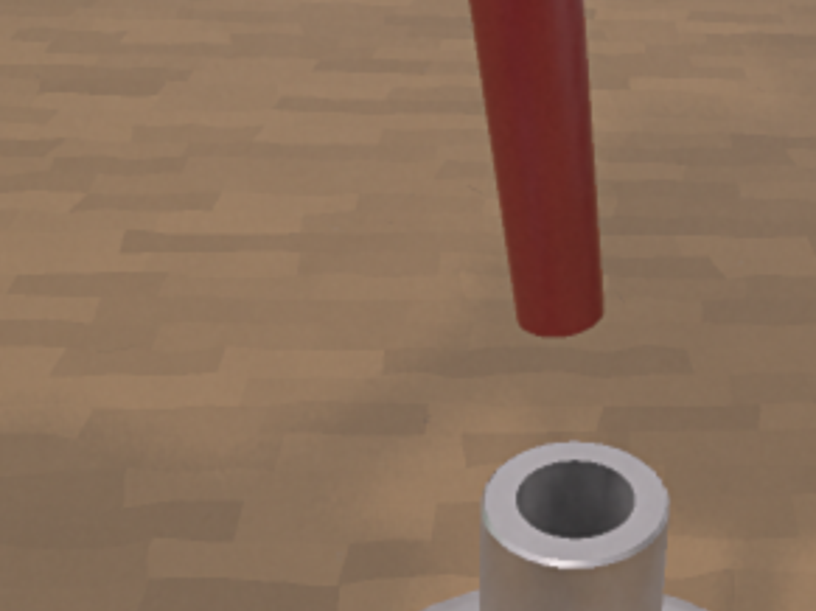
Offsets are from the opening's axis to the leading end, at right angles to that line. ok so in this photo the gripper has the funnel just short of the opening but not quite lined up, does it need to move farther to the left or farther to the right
farther to the right
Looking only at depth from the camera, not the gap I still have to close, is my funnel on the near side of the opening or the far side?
It's on the near side.
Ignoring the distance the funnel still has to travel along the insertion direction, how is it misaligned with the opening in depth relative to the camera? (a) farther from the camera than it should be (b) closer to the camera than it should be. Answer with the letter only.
b
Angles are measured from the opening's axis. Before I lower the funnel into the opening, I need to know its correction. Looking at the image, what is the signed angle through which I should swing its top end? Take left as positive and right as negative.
-7°
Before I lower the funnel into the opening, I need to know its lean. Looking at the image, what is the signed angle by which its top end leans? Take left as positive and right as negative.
7°
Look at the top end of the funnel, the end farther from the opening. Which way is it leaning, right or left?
Left
